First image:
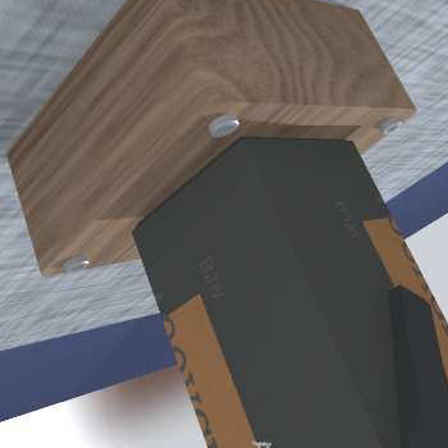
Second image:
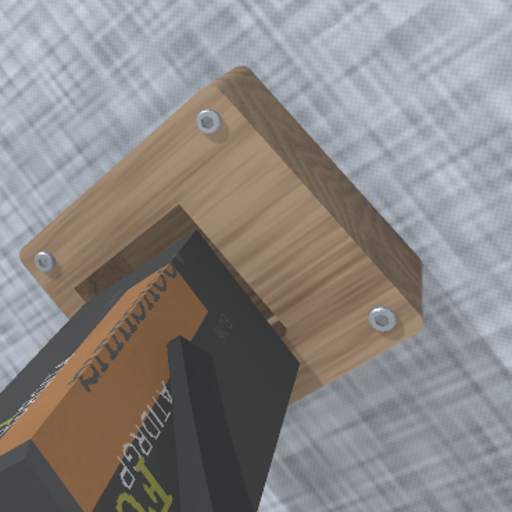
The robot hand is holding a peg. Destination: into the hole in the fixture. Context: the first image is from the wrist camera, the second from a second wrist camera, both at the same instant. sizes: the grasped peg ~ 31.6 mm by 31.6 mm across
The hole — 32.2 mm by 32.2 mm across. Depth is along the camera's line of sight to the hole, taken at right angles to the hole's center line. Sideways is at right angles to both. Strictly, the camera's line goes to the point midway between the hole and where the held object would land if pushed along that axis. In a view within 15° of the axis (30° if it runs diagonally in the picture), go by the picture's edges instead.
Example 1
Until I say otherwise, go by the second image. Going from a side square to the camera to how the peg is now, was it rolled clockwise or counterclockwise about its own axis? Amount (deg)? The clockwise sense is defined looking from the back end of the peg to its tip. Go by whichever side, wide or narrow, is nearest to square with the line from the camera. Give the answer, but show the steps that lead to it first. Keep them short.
Across its tip, its midline runs from [142, 271] to [232, 388]
Square to the camera, that would run from [126, 289] to [251, 371]
So it's rolled about 24° clockwise
Final answer: 24 degrees clockwise

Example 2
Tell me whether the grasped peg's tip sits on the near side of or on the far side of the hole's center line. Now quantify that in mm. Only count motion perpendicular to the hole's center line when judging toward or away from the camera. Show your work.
The second image: tip at [187, 329], hole at [175, 309]
The first image: tip at [244, 179], hole at [257, 170]
Let g be the gap along the axis, d the offset away from the second image's camera, and s the offset to the right in the second image
s ≈ 4.1 mm
In the second image it looks 1.9 mm out along the axis: 0.53 g + 0.85 d - 0.02 s = 1.9
In the first image it looks 0.4 mm out along the axis: 0.95 g - 0.28 d - 0.16 s = 0.4
Solving: g = 1.5 mm, d = 1.4 mm
Final answer: 1.4 mm to the far side

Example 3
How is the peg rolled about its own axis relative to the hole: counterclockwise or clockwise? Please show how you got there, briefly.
Across its tip, its midline runs from [142, 271] to [232, 388]
Matched to the hole, that would run from [139, 273] to [235, 386]
So it's rolled about 3° clockwise
Final answer: Clockwise
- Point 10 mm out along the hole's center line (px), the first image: [277, 216]
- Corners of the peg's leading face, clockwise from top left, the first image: [138, 222], [240, 136], [342, 139], [246, 211]
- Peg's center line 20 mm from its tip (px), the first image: [287, 277]
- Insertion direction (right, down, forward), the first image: [-0.42, -0.83, 0.38]
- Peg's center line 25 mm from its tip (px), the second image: [146, 396]
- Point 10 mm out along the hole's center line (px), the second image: [159, 331]
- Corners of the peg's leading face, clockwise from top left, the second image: [93, 303], [197, 235], [291, 357], [177, 416]
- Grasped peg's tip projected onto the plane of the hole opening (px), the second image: [189, 325]
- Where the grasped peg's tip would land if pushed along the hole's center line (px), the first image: [241, 171]
